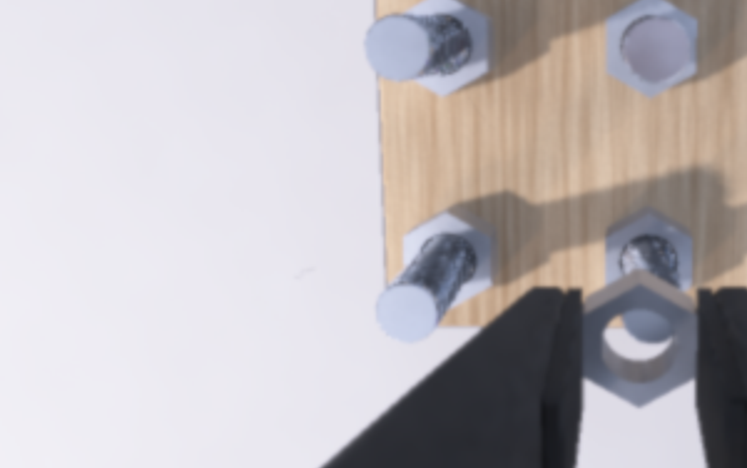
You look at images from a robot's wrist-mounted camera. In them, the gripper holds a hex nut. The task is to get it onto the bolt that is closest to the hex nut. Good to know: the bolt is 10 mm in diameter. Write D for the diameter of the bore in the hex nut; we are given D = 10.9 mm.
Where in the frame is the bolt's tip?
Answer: [653, 315]

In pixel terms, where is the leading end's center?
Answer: [638, 325]

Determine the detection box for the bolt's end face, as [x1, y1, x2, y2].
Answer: [621, 284, 684, 345]

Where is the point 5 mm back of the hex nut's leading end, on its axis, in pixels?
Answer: [639, 337]

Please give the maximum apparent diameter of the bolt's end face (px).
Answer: 64 px

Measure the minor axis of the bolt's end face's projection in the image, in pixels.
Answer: 60 px

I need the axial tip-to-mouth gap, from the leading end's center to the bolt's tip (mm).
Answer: 0 mm

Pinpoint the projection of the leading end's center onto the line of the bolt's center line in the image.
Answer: [653, 315]

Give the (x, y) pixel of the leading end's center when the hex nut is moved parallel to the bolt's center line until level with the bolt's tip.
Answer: [638, 325]

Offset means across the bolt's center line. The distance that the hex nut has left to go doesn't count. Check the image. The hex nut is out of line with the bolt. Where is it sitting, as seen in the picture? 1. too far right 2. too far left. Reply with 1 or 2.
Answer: 2

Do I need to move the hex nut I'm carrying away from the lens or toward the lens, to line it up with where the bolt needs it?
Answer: I need to move it toward the lens.

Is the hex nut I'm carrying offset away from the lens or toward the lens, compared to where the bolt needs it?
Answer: It's offset away from the lens.

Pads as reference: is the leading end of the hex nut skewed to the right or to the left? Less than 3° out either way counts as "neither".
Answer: neither

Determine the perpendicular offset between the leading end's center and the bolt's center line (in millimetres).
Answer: 3 mm
